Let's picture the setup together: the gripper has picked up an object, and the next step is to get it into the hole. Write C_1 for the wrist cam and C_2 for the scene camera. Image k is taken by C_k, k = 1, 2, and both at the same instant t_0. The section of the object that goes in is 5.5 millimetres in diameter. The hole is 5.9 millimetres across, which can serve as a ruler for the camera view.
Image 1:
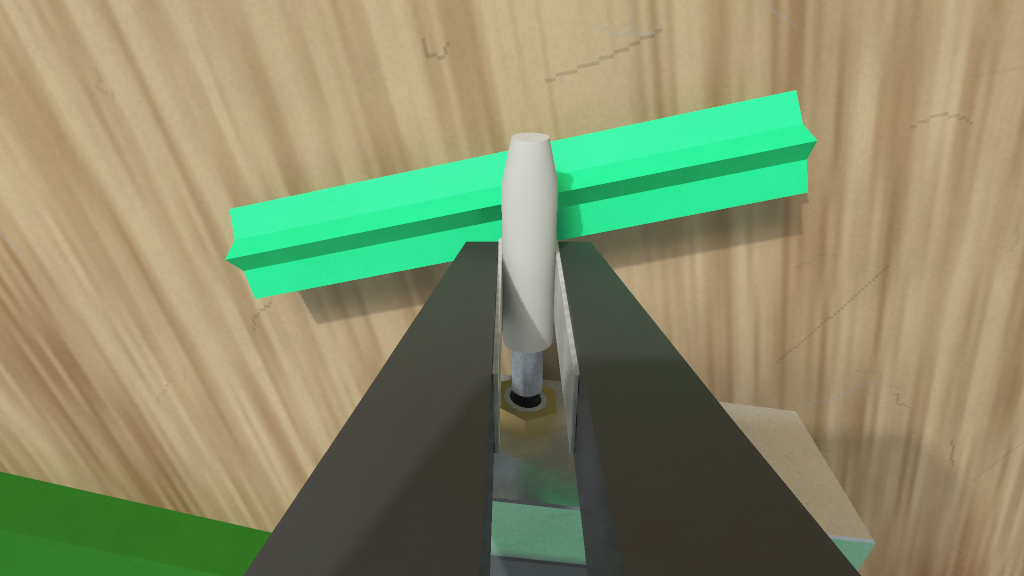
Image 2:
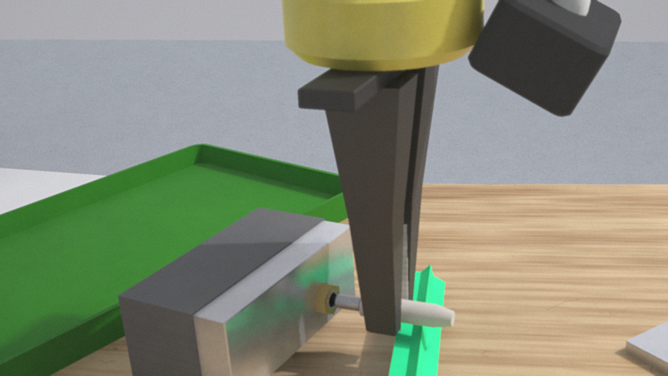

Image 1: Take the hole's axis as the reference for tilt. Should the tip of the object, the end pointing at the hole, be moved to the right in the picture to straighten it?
No
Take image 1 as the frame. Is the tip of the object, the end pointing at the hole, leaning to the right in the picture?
Yes
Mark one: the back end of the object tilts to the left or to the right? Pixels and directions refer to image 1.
left
